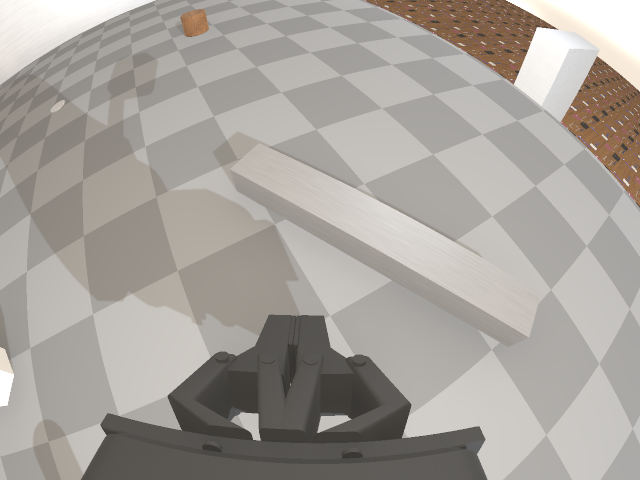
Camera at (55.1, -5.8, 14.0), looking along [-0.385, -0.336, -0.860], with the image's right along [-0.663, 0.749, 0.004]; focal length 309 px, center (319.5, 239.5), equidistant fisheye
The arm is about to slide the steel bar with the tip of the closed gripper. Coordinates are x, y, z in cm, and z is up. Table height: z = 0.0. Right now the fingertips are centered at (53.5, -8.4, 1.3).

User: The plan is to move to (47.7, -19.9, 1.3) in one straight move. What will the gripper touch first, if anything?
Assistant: The steel bar

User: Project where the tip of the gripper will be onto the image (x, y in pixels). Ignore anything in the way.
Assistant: (230, 141)

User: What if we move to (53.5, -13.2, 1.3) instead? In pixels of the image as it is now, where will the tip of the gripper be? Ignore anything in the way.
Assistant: (223, 267)
